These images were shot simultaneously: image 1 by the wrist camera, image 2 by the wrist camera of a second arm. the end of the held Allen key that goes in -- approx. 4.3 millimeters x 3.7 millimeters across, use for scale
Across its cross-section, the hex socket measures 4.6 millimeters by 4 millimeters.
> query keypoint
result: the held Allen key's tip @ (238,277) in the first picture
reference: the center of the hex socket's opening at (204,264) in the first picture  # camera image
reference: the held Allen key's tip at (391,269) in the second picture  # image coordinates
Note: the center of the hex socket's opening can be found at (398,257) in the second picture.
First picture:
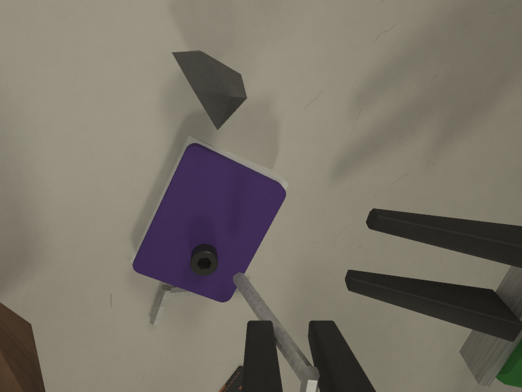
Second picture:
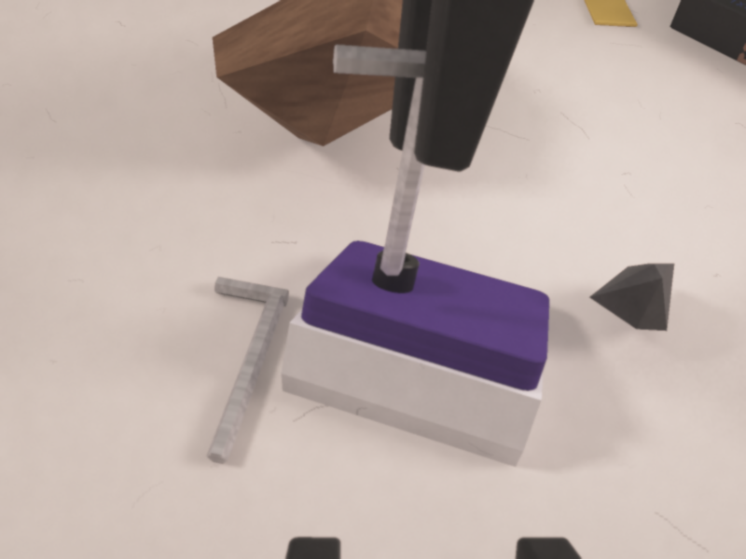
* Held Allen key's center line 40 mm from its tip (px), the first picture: (305,372)
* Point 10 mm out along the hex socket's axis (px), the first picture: (203,279)
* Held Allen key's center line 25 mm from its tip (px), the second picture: (413,161)
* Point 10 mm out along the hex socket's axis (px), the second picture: (409,212)
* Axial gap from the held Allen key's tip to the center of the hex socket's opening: 1.7 mm
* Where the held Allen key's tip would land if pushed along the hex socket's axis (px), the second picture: (389,277)
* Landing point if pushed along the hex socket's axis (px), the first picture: (237,274)
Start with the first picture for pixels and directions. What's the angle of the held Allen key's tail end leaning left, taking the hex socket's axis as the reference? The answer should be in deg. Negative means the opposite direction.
-19
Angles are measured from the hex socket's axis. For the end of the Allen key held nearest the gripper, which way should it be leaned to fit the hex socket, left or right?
left
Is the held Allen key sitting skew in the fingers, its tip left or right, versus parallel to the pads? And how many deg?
Left, 25 deg
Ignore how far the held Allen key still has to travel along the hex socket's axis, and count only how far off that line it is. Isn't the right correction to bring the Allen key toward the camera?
Yes
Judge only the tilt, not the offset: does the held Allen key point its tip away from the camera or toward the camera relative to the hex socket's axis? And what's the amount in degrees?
Toward, 8 deg
